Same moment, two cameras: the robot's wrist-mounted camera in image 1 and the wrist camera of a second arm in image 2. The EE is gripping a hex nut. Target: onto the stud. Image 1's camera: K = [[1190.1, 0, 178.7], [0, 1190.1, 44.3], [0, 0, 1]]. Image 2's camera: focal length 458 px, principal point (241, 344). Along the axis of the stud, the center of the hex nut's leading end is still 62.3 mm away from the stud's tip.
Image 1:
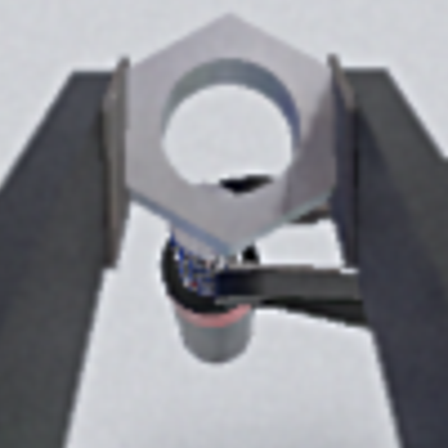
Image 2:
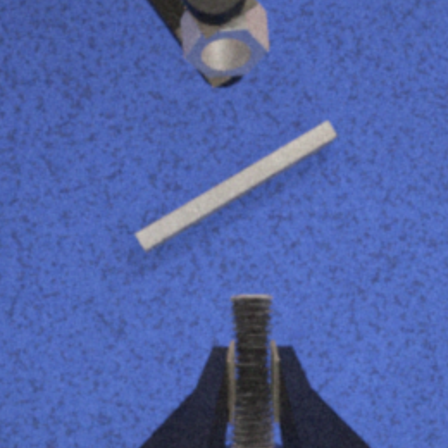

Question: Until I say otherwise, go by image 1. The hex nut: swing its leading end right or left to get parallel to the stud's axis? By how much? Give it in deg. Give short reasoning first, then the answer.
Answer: Leading end at (227, 147)
10 mm back along its center line: (230, 125)
If it were straight, that would be at (227, 119)
The difference has a component of 2.6 px right
At about 10.76 px/mm, that's 2.6 / 10.76 = 0.2 mm
Its tail end leans asin(0.2 / 10) = 1° that way, so its leading end points left
Answer: right, 1 degree
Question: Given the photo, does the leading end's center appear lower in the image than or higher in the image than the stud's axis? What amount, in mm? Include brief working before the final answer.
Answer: Leading end at (227, 147), stud at (205, 218)
Gap along the axis ≈ 62.3 mm
Pushed straight on, it lands at (229, 257)
Its miss has a component of 38.5 px down in the image
Scale that way ≈ 6.59 px/mm
Offset = 38.5 / 6.59 = 5.8 mm
Answer: lower, 5.8 mm
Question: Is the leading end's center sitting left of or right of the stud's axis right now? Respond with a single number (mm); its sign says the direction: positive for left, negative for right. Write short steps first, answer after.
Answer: Leading end at (227, 147), stud at (205, 218)
Gap along the axis ≈ 62.3 mm
Pushed straight on, it lands at (229, 257)
Its miss has a component of 23.6 px right
Scale that way ≈ 6.63 px/mm
Offset = 23.6 / 6.63 = 3.6 mm
Answer: -3.6
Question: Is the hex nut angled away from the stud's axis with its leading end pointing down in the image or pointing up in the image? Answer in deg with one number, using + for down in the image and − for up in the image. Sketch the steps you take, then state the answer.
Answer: Leading end at (227, 147)
10 mm back along its center line: (230, 125)
If it were straight, that would be at (227, 119)
The difference has a component of 6.8 px down in the image
At about 10.34 px/mm, that's 6.8 / 10.34 = 0.7 mm
Its tail end leans asin(0.7 / 10) = 4° that way, so its leading end points up in the image
Answer: -4
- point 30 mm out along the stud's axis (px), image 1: (200, 170)
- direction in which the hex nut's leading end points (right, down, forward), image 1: [0.02, 0.28, 0.96]
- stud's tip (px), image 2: (251, 296)
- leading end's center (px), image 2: (226, 55)
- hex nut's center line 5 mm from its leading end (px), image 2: (224, 36)
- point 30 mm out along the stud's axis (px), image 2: (250, 184)
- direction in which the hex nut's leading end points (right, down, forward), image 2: [0.08, 1.00, 0.01]
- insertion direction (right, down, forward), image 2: [0.01, 1.00, -0.01]
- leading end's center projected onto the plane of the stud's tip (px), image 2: (228, 295)
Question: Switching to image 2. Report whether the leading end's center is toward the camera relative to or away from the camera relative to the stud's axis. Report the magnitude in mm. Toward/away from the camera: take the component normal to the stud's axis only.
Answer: toward, 3.4 mm
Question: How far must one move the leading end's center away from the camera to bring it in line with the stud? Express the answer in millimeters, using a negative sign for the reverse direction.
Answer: 3.4
